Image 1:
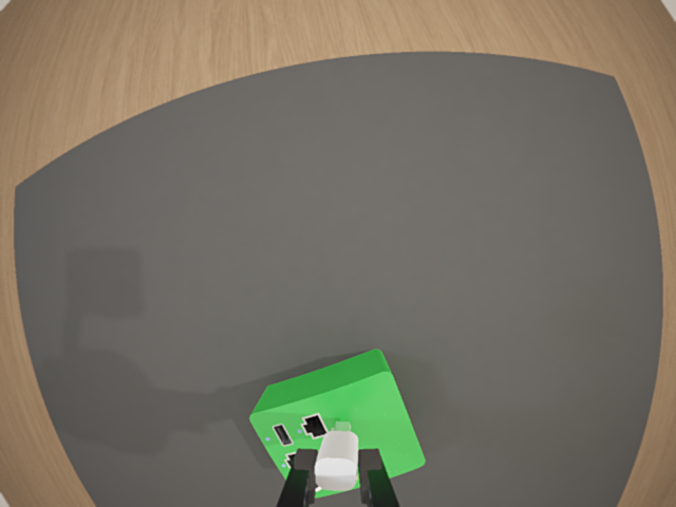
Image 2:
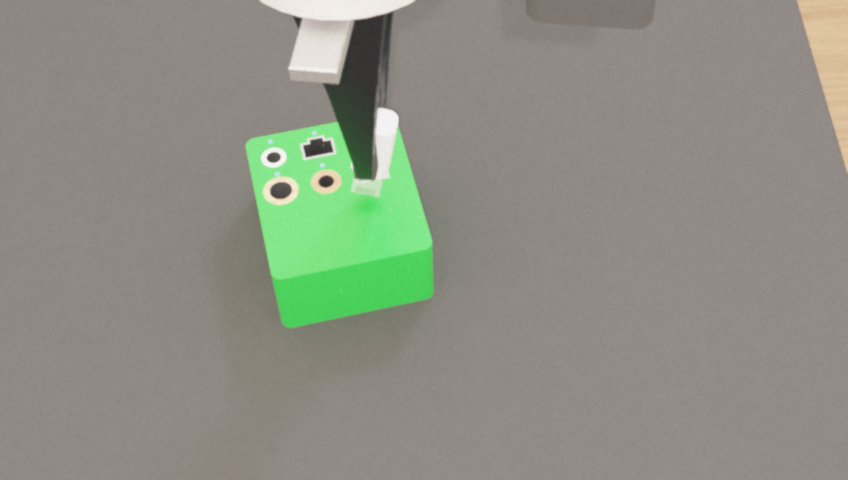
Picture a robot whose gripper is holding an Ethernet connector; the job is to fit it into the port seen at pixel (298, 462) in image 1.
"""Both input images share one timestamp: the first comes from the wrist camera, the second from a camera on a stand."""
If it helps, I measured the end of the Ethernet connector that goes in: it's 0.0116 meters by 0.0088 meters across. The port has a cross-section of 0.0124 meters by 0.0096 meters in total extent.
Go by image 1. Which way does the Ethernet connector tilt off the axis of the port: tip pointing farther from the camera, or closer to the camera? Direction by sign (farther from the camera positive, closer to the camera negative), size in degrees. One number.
9.3
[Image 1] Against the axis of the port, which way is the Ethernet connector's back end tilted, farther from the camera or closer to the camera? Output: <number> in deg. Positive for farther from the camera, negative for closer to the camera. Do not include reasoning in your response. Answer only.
-9.3
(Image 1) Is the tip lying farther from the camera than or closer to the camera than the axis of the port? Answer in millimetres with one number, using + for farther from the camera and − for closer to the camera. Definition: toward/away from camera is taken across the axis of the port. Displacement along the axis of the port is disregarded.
-27.4
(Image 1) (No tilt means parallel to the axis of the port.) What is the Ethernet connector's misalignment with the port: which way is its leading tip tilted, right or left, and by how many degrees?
Right, 5.2 degrees
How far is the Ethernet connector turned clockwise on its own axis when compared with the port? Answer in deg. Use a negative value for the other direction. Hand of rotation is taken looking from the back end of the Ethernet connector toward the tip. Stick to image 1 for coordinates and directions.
21.6
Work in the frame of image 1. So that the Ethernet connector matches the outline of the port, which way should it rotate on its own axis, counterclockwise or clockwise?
counterclockwise
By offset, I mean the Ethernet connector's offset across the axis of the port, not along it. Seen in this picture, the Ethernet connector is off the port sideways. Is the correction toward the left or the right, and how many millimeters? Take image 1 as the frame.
Toward the left, 20.3 mm
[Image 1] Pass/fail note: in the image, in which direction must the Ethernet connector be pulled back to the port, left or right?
Left
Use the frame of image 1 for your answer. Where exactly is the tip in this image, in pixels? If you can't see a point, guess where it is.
[343, 432]
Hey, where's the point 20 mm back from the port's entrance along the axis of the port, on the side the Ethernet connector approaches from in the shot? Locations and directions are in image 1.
[293, 486]
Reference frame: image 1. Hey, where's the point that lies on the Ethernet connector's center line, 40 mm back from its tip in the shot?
[335, 474]
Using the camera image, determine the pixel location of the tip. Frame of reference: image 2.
[366, 188]
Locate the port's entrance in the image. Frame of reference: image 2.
[318, 148]
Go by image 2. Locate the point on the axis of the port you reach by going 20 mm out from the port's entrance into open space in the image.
[313, 117]
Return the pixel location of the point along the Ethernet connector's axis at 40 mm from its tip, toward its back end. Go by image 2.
[378, 121]
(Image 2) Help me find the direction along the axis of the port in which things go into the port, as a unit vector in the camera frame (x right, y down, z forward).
[0.02, 0.58, 0.81]
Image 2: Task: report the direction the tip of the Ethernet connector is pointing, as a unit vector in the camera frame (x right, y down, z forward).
[-0.16, 0.61, 0.77]
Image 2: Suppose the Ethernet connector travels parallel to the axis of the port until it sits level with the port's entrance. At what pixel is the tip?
[367, 197]
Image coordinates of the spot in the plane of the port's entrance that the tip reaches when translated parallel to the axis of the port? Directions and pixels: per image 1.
[343, 425]
